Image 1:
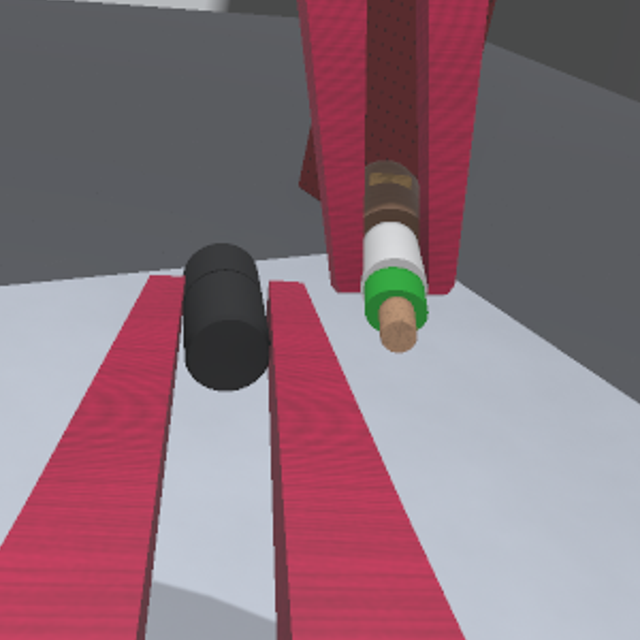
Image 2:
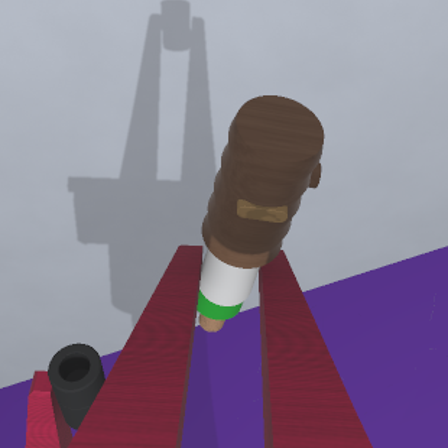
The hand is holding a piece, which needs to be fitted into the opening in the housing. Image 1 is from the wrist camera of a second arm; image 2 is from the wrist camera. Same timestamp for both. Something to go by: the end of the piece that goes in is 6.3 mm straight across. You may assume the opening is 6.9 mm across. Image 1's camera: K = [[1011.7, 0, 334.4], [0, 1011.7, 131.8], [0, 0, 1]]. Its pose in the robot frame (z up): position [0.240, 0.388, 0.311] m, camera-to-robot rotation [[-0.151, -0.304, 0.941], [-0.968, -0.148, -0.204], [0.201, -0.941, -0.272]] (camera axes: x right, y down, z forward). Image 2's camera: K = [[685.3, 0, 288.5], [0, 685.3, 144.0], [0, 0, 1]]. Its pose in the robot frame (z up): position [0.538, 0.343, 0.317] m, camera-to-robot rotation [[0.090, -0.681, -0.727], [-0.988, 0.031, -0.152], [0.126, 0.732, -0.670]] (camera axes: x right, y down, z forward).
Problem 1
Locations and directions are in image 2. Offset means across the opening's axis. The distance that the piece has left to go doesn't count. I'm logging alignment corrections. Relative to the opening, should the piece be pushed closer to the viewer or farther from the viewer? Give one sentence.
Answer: It should be pushed closer to the viewer.

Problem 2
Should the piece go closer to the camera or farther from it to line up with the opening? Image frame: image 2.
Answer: Closer

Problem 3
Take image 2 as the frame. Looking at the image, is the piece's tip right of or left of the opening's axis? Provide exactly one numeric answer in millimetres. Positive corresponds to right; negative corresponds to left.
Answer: 32.4

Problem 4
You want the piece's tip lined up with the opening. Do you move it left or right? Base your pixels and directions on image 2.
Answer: left

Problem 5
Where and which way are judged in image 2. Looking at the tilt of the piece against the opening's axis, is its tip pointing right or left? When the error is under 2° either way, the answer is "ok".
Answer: left
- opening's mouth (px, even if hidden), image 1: (220, 276)
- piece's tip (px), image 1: (398, 337)
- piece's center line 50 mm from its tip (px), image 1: (387, 223)
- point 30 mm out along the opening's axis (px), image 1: (213, 204)
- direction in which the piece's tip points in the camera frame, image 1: [-0.01, 0.30, -0.96]
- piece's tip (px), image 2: (211, 320)
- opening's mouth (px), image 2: (74, 366)
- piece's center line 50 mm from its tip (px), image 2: (256, 194)
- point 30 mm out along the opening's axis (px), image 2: (53, 299)
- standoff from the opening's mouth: 2.0 mm
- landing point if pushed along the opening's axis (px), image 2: (211, 324)
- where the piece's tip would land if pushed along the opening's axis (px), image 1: (401, 343)
